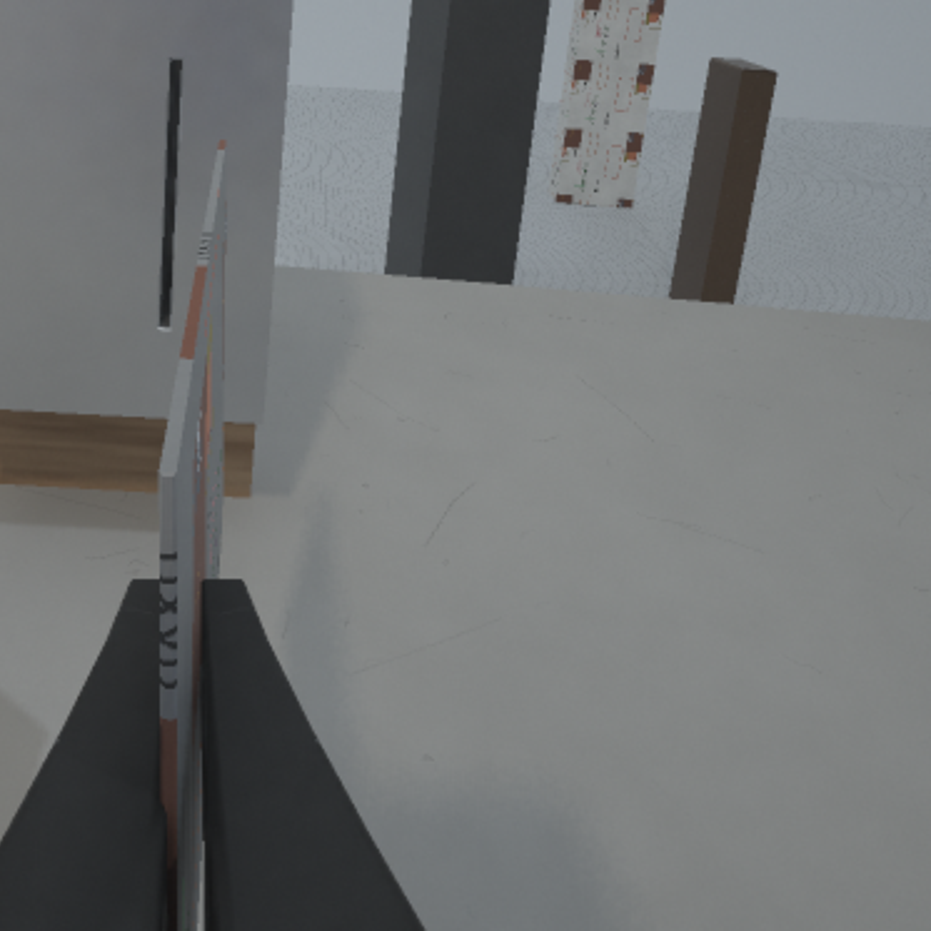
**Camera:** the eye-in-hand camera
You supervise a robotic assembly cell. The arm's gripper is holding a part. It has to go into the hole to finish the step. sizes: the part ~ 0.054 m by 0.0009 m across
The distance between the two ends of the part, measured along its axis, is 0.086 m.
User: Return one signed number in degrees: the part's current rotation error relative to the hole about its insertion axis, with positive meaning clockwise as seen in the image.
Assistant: -3
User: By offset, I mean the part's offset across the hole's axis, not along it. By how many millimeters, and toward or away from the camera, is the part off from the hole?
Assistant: 1 mm toward the camera.
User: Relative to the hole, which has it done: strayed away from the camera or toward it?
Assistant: toward
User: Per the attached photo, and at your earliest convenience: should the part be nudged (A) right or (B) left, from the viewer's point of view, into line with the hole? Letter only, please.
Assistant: B
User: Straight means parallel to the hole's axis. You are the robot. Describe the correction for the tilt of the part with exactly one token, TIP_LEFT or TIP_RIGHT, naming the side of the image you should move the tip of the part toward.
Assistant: TIP_LEFT
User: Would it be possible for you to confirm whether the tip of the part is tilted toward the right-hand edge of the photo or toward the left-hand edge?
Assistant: It is tilted toward the right-hand edge.
